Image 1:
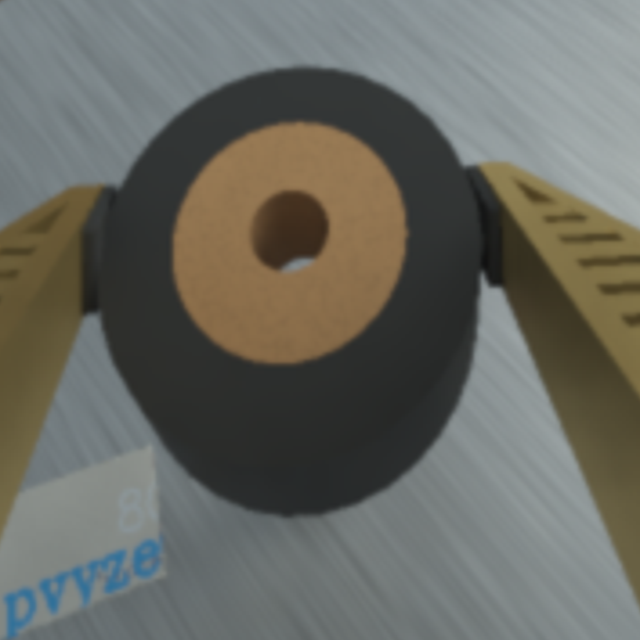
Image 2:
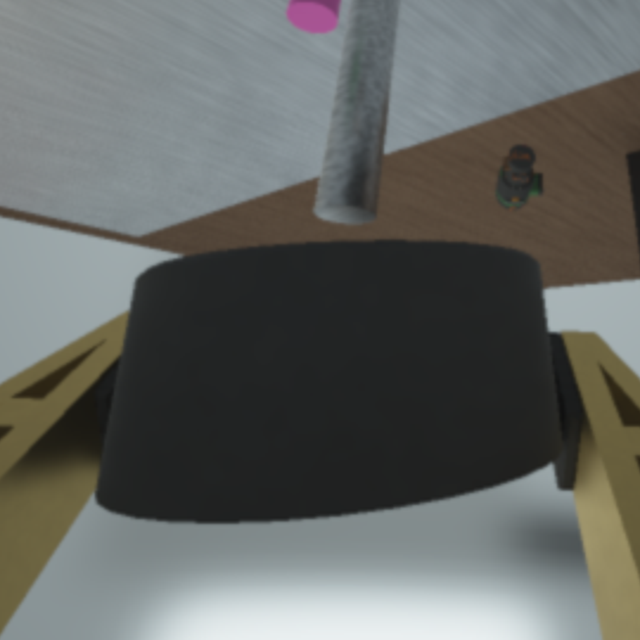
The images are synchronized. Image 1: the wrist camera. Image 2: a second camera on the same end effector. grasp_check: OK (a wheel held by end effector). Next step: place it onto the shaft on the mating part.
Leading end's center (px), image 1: [305, 295]
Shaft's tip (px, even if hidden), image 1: [317, 315]
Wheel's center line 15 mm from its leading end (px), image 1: [294, 249]
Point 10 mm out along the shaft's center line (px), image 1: [317, 293]
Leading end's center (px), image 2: [351, 273]
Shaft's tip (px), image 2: [345, 214]
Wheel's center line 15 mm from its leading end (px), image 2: [348, 398]
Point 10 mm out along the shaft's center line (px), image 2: [335, 287]
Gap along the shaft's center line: 8.0 mm
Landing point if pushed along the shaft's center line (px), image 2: [358, 216]
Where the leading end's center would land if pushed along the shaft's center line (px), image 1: [305, 313]
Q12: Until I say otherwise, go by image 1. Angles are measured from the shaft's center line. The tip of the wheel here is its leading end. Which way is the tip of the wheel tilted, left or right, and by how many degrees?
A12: Right, 6 degrees
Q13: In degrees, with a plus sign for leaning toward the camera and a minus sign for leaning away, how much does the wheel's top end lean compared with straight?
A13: -4°
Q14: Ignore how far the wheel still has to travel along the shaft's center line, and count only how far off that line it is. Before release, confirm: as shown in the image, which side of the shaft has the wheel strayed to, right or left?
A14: Left
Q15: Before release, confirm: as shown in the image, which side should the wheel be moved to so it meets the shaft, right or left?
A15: Right
